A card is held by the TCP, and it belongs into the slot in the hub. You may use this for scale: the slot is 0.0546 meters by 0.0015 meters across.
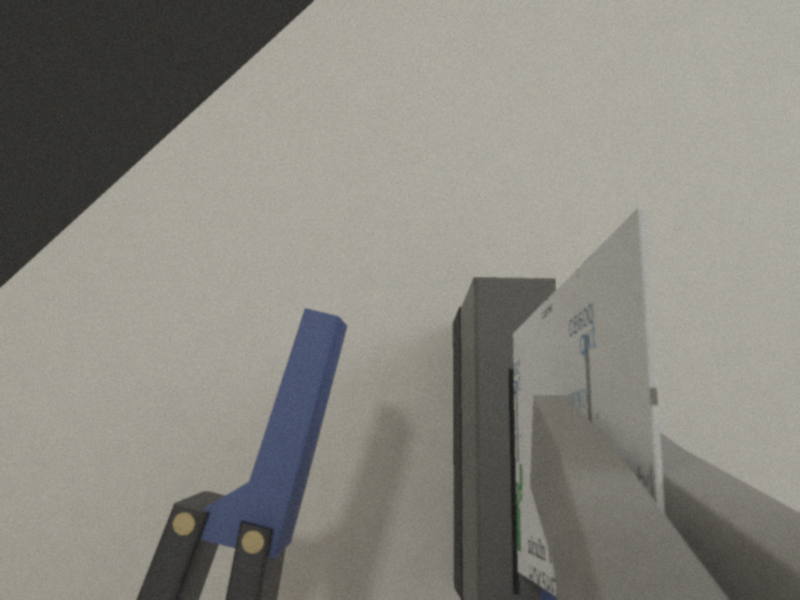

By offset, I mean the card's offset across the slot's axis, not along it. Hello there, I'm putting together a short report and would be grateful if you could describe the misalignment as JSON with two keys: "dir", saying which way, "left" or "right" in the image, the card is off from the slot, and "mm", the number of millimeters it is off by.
{"dir": "left", "mm": 1.4}
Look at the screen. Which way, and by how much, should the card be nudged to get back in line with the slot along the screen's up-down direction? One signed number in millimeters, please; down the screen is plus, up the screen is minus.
+6.7 mm
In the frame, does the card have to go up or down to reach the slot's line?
It has to go down in the frame.
